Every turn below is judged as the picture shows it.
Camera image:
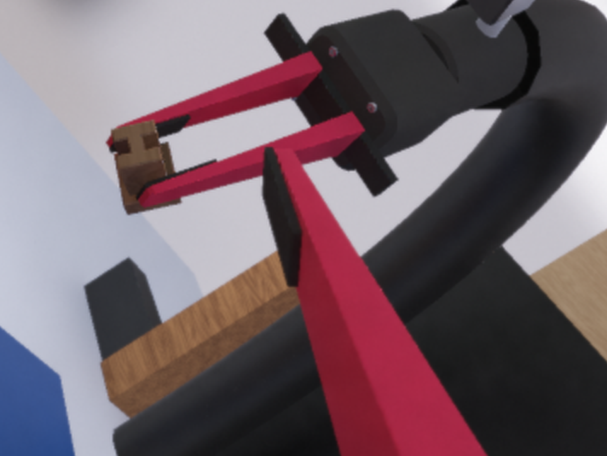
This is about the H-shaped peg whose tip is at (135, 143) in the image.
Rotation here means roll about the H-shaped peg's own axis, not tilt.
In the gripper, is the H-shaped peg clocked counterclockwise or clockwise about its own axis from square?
Clockwise

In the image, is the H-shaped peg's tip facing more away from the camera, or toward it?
Toward
